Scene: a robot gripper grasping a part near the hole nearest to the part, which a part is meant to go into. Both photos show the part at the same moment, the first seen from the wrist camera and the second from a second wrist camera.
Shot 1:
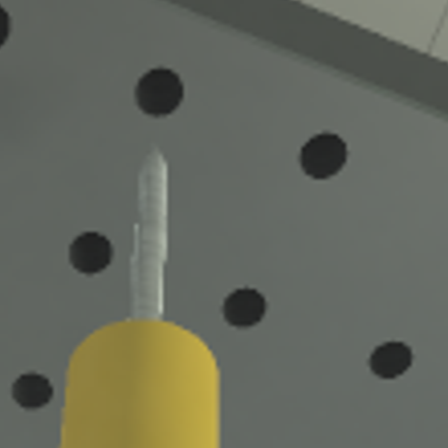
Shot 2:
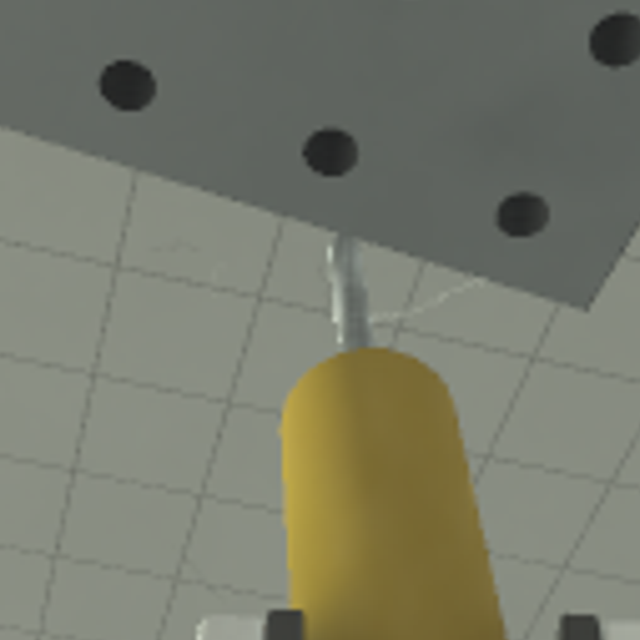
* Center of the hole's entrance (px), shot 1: [159, 92]
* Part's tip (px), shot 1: [154, 146]
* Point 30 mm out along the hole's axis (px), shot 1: [180, 228]
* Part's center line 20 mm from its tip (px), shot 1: [146, 293]
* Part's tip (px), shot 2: [341, 231]
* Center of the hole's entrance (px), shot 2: [331, 152]
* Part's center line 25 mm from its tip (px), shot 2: [363, 390]
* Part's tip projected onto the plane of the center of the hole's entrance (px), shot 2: [343, 145]
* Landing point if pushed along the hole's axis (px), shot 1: [148, 100]
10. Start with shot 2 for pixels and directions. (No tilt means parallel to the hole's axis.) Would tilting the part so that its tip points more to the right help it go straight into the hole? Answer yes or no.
yes
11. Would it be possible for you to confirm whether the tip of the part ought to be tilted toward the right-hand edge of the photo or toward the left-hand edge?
It ought to be tilted toward the right-hand edge.
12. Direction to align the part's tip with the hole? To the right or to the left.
Left
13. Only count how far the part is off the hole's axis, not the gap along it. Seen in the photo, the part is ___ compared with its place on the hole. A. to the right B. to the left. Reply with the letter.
A
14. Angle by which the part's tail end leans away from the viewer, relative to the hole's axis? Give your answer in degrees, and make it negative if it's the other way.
-12
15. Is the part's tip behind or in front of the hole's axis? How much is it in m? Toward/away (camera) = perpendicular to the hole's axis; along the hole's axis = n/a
0.001 m in front
